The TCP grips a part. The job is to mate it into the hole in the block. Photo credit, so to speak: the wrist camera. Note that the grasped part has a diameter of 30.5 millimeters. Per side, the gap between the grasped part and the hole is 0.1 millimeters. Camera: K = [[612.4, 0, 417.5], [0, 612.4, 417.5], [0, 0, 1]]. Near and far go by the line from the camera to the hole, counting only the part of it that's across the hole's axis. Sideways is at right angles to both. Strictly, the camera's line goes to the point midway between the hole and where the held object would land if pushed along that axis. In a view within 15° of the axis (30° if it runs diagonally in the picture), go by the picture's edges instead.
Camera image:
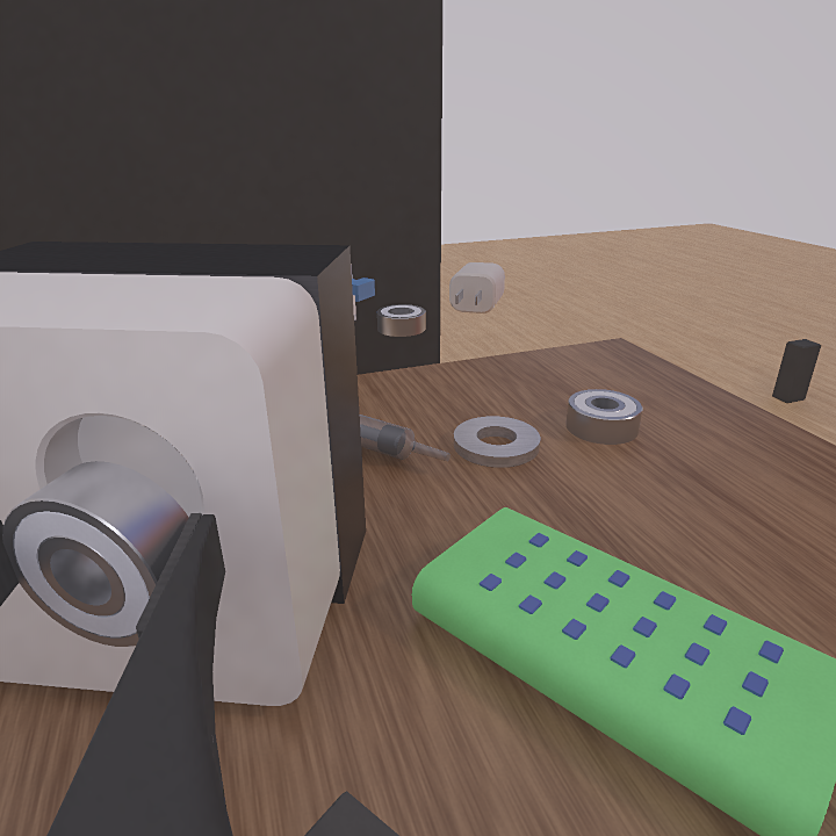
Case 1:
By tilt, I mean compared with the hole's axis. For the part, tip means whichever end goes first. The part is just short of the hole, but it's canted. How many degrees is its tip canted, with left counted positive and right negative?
-7°

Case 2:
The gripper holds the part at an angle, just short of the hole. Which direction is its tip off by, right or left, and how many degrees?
Right, 7 degrees

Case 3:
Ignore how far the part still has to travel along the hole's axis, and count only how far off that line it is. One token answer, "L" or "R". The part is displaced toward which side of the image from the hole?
R

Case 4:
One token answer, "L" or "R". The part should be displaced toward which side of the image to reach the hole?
L

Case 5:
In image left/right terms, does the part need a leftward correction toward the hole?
Yes

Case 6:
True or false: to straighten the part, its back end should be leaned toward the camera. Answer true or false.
true

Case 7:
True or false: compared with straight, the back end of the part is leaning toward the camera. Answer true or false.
false
